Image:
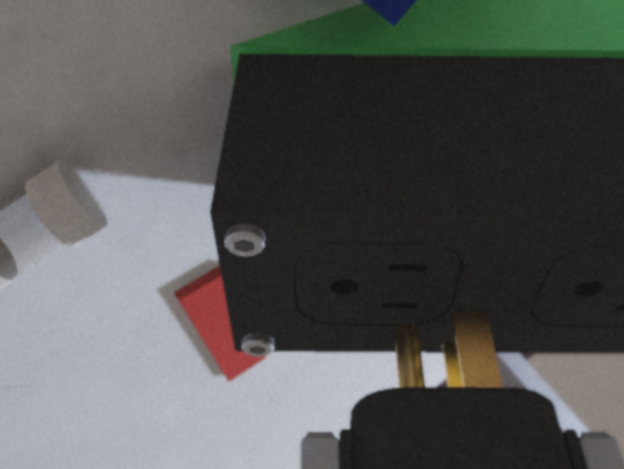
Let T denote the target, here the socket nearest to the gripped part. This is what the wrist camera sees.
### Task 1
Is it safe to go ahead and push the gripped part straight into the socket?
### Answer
No. Swing the gripped part's tail end 2° toward the viewer, pivoting on its tip. Move the gripped part 10 mm to the left and 11 mm toward the viewer. Then push it straight in.

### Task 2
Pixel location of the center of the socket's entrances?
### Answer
(376, 287)

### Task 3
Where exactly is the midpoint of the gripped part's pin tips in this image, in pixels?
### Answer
(436, 327)

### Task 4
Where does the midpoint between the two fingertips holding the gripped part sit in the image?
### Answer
(452, 442)

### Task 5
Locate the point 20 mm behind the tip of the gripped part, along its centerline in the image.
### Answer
(452, 442)

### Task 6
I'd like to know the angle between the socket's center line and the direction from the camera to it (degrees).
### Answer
58°

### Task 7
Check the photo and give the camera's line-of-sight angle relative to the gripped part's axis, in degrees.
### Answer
65°

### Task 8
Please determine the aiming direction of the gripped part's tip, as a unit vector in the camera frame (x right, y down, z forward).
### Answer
[0.00, -0.69, 0.73]

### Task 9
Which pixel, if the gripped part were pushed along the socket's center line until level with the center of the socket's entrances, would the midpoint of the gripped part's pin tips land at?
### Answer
(434, 314)
